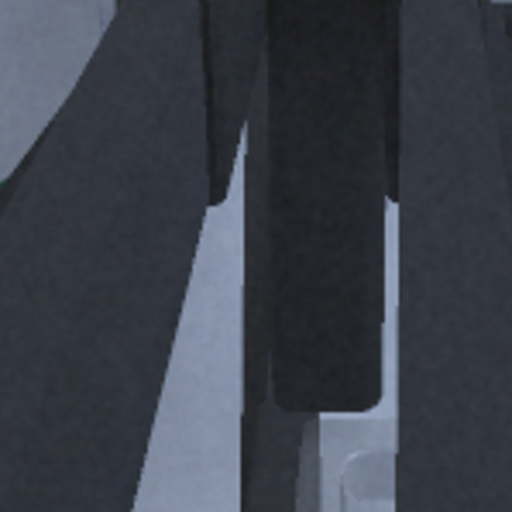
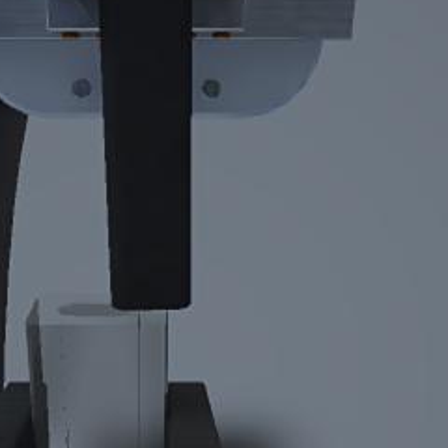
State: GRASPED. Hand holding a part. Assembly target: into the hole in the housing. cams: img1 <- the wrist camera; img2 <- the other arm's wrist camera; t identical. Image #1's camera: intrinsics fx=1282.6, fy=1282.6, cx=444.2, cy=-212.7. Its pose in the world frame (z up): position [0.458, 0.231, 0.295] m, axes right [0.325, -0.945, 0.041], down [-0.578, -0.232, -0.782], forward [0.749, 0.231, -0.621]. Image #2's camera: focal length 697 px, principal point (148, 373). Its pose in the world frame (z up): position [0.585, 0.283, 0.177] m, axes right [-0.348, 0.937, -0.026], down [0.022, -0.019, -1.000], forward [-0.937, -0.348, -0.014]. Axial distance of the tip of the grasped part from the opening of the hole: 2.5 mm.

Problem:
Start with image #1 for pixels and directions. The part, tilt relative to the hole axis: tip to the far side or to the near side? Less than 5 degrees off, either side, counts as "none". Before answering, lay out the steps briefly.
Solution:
If it were straight, the part would be seen about 49° from end-on
It's seen about 47° from end-on
Its back end leans 49 - 47 = 2° to the near side, so its tip points to the far side
Final answer: none
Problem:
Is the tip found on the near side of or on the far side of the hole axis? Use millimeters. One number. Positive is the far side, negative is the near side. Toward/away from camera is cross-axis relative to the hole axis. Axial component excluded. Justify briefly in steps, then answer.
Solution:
Image #1: tip at (327, 395), hole at (404, 472)
Image #2: tip at (151, 305), hole at (99, 308)
Let g be the gap along the axis, d the offset away from image #1's camera, and s the offset to the right in image #1
s ≈ -6.4 mm
In image #1 it looks 6.0 mm out along the axis: 0.73 g + 0.69 d + 0.02 s = 6.0
In image #2 it looks 0.2 mm out along the axis: 0.95 g - 0.32 d + 0.01 s = 0.2
Solving: g = 2.4 mm, d = 6.3 mm
Final answer: 6.3
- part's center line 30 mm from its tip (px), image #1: (327, 89)
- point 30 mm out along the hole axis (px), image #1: (402, 149)
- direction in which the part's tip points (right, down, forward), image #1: [-0.03, 0.95, 0.30]
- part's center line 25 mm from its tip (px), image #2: (146, 77)
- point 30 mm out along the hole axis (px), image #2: (91, 51)
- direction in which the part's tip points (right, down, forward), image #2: [0.02, 0.93, 0.37]
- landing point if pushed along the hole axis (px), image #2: (151, 325)
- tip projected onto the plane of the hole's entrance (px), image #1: (328, 419)
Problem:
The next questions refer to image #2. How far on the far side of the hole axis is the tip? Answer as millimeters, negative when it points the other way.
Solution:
-6.4
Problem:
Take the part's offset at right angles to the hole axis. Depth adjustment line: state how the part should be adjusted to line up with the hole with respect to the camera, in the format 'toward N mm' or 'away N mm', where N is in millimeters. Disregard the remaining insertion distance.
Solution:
away 6.4 mm
